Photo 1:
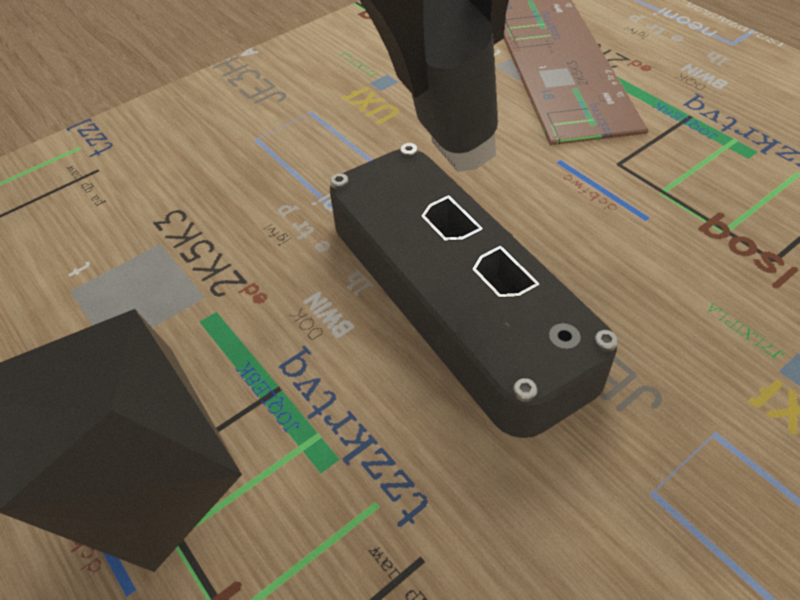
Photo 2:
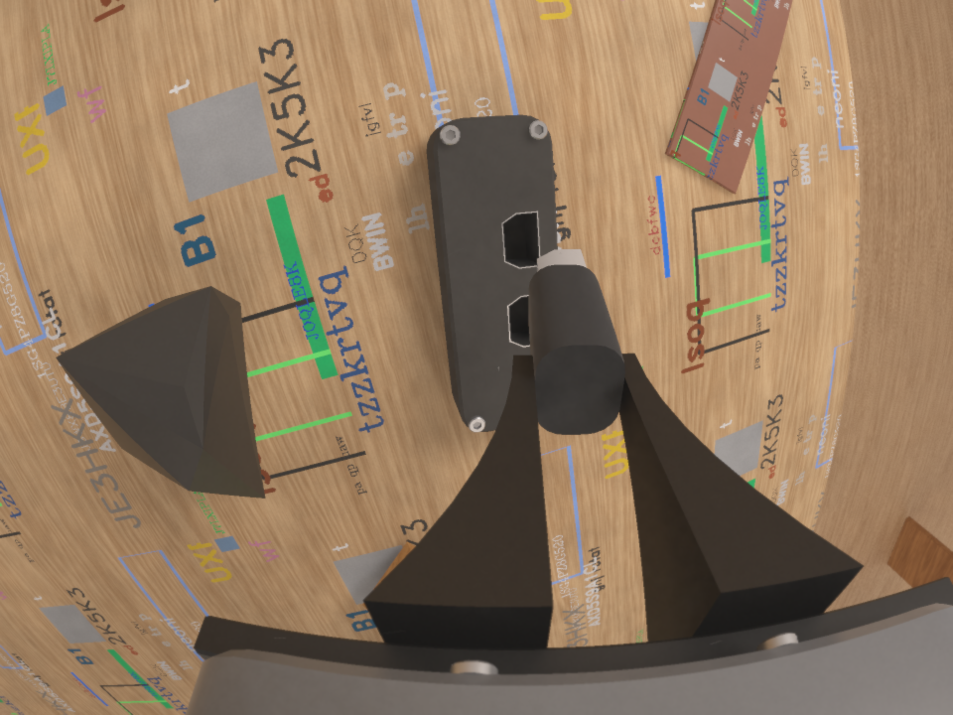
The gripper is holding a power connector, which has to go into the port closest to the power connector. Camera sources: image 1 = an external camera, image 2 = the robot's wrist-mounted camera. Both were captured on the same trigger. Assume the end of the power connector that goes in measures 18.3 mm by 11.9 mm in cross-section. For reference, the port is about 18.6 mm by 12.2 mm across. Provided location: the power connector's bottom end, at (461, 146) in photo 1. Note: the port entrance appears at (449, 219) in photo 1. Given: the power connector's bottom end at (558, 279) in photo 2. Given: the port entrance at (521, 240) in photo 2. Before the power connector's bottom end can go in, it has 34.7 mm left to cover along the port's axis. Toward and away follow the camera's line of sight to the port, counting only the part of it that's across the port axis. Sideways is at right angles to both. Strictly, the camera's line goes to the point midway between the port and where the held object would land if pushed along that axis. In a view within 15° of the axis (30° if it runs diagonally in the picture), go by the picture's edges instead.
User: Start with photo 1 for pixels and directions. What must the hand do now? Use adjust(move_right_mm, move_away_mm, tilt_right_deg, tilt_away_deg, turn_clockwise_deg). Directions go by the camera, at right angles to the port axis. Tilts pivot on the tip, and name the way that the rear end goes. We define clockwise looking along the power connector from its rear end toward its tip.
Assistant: adjust(-3.1, 4.6, 6, 19, 0)
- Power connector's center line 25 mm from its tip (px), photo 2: (567, 325)
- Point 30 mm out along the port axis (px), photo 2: (552, 256)
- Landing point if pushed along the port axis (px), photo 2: (521, 256)
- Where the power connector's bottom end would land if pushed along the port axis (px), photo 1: (458, 229)
